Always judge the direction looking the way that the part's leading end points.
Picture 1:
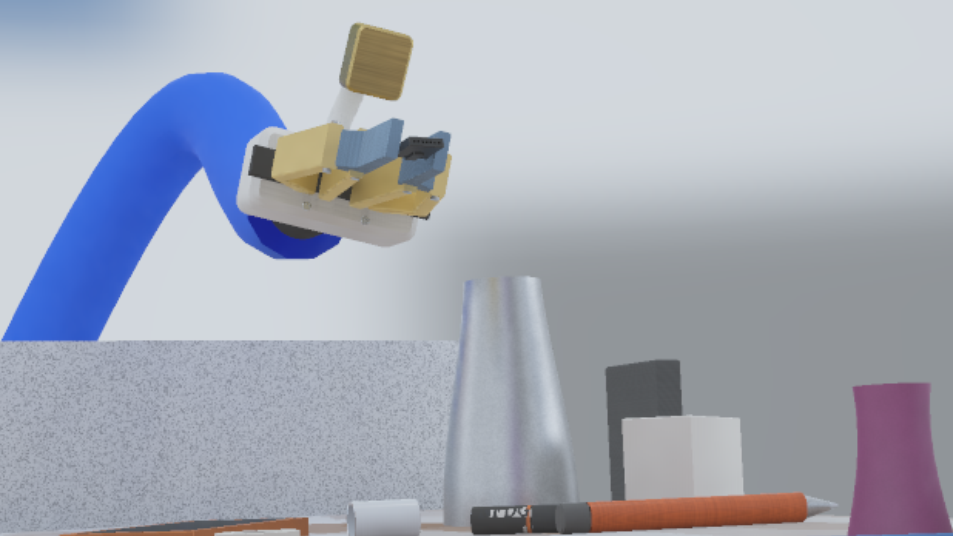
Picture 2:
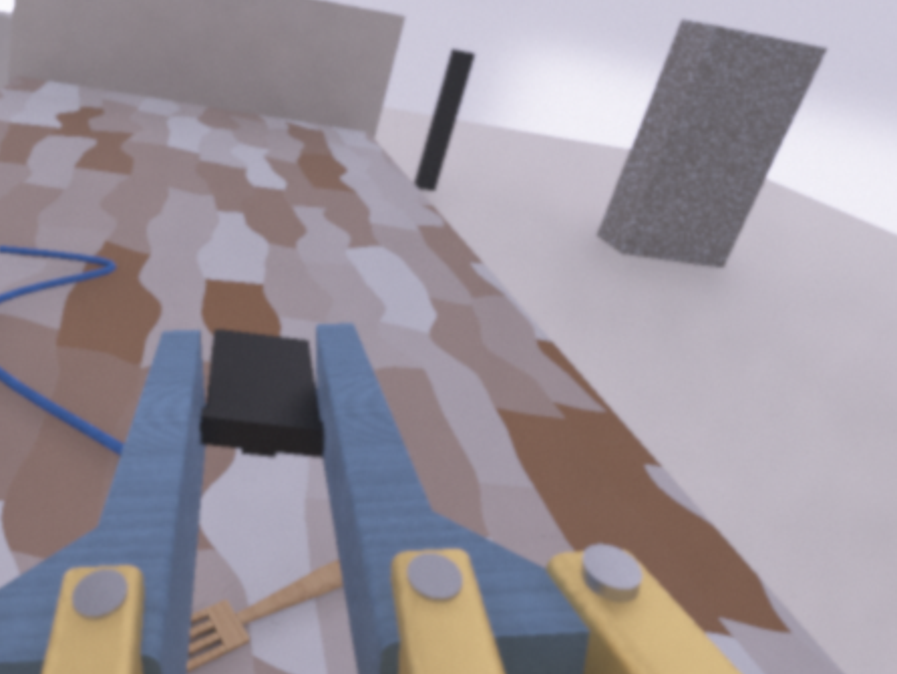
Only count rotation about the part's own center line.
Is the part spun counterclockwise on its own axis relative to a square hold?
No
